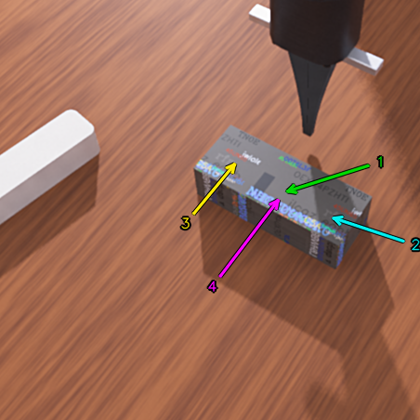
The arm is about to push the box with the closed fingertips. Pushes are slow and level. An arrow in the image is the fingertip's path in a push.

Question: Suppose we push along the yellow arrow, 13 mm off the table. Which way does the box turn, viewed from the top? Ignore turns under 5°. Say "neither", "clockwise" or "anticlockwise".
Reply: clockwise
